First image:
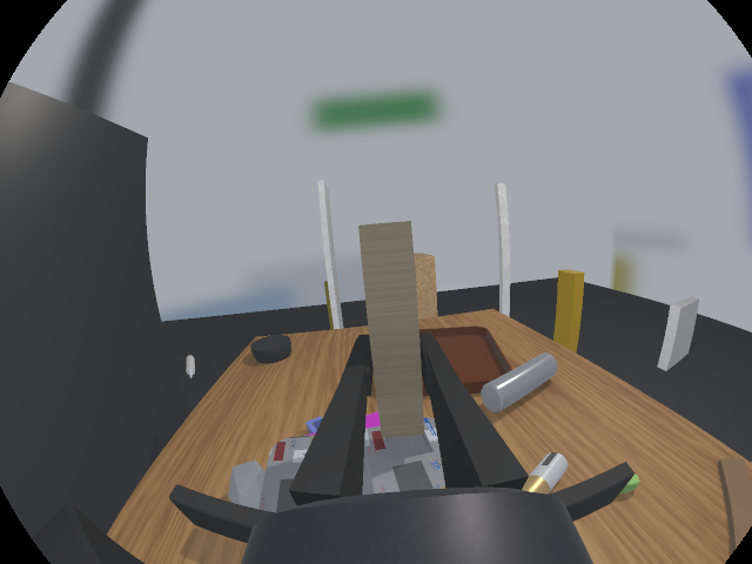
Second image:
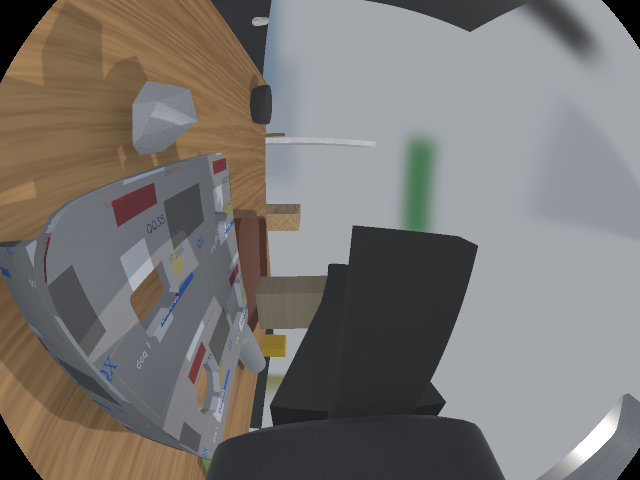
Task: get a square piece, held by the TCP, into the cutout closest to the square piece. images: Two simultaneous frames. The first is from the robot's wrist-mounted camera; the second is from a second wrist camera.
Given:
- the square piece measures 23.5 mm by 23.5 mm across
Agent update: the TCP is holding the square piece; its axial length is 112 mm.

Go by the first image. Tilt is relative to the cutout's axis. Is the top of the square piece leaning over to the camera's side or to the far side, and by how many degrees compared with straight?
To the far side, 3.0 degrees.
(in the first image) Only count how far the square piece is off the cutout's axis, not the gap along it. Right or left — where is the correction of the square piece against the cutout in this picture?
Right
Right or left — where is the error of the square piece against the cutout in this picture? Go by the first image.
Left
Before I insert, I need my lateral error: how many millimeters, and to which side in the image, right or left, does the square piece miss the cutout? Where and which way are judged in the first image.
3.0 mm, left
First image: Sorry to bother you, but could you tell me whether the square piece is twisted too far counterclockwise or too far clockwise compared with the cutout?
Clockwise
